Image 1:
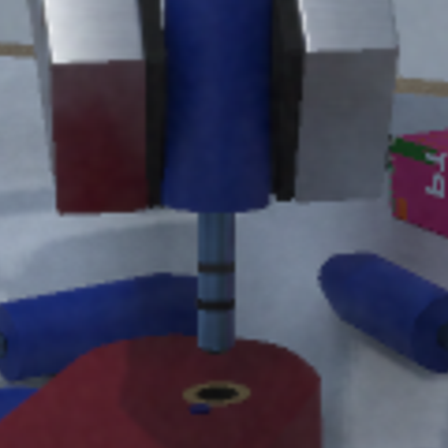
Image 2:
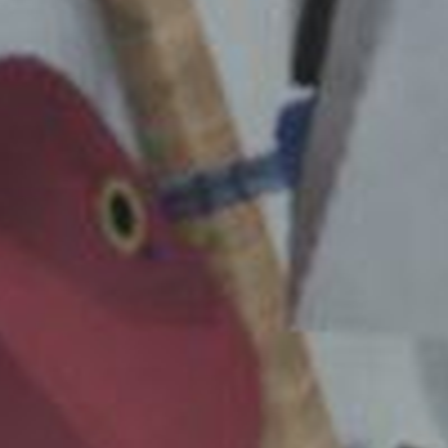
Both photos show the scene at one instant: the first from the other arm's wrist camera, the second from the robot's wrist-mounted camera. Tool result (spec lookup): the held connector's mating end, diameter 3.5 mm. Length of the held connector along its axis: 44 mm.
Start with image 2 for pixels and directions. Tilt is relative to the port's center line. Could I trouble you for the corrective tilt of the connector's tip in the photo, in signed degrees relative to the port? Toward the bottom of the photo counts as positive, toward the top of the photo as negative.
-4.1°
